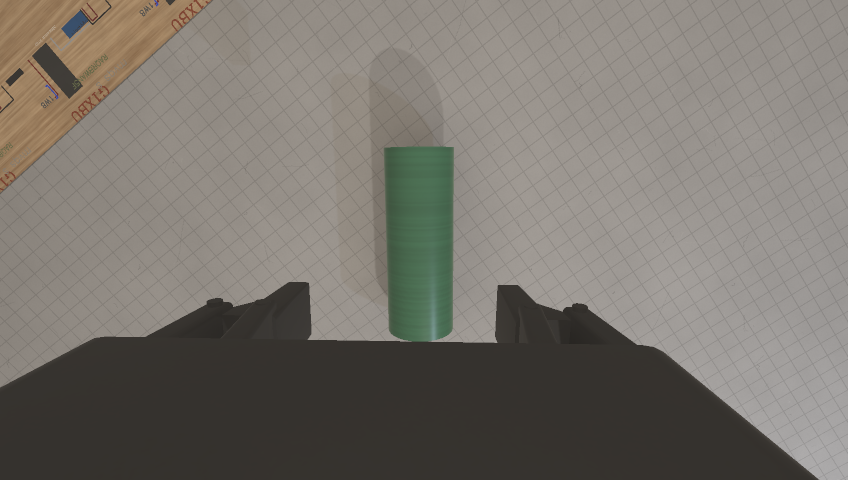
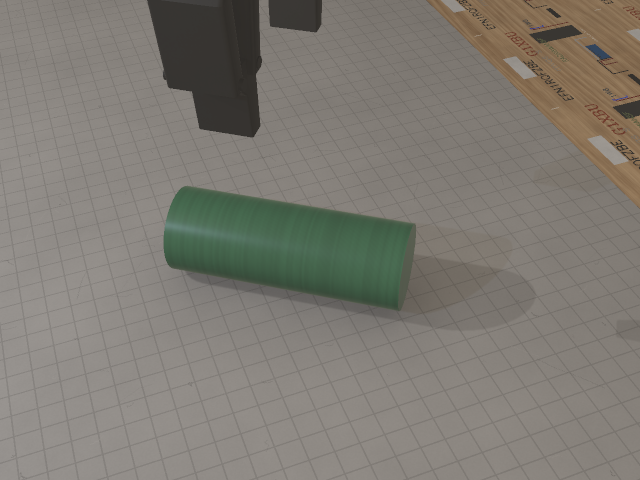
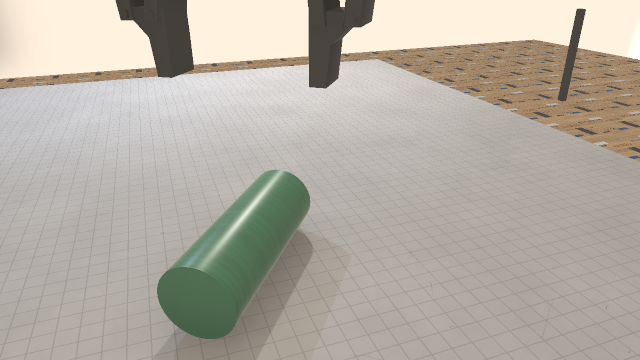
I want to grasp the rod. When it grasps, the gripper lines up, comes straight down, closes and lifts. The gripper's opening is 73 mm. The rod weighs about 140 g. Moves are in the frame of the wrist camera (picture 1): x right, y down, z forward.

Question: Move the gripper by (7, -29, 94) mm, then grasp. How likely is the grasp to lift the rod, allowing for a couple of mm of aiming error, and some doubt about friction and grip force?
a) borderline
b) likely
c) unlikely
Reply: b
